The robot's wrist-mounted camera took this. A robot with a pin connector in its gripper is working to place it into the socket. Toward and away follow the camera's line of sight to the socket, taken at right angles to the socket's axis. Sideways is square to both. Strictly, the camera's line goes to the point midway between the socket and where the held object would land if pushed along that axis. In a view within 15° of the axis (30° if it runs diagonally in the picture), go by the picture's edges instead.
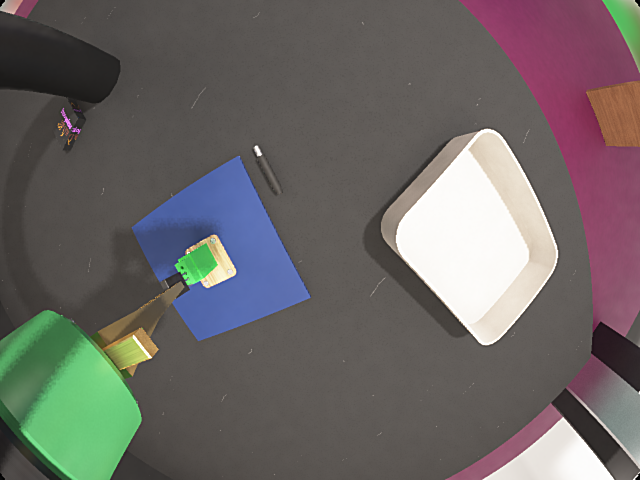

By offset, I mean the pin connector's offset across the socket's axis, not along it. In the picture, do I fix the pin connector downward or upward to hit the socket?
Fix it upward in the picture.
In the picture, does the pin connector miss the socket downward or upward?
It misses downward in the picture.
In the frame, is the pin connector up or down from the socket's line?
It's down from the line in the frame.
